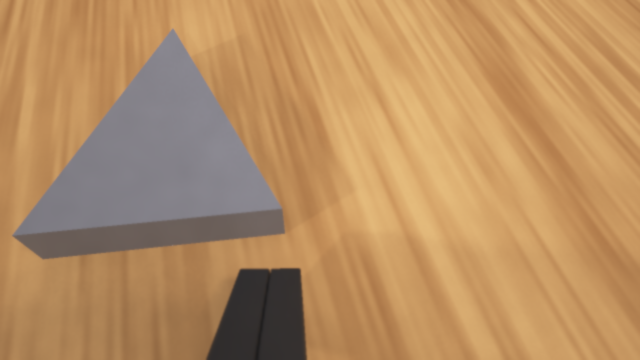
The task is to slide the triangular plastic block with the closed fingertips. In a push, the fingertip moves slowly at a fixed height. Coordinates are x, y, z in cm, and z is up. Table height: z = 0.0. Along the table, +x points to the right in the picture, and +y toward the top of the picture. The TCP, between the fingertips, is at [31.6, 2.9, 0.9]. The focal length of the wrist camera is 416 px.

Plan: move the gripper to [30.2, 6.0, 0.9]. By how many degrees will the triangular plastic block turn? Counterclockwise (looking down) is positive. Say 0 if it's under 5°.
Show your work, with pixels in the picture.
The push goes from [271, 303] to [229, 193].
In the picture, it goes mostly up.
The center of mass is at [167, 156]. Projected to the push's height, it's at [165, 152].
The push's line passes right of the center of mass.
Pushing up, right of the center of mass, turns it counterclockwise.
Answer: 7
